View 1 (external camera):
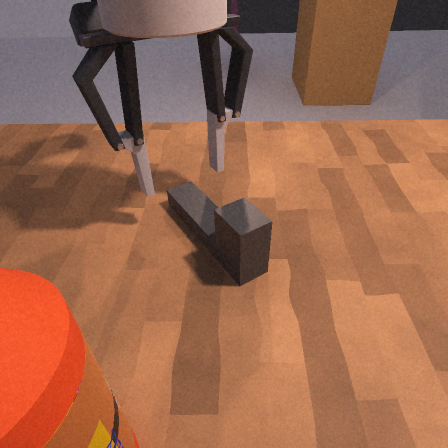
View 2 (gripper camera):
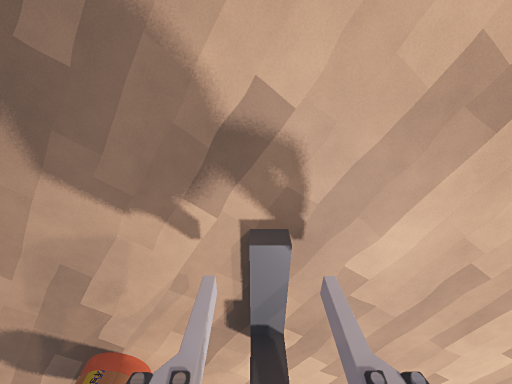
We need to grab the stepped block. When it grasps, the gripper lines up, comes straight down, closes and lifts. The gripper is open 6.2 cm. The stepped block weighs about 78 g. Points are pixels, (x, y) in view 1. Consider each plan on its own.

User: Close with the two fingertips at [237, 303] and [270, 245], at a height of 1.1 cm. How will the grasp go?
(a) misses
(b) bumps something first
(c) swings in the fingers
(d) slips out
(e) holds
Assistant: d

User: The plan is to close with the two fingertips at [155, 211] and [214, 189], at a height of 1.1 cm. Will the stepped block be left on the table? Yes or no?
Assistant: No

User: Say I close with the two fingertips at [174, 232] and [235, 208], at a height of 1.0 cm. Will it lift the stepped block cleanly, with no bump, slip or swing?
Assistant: Yes.
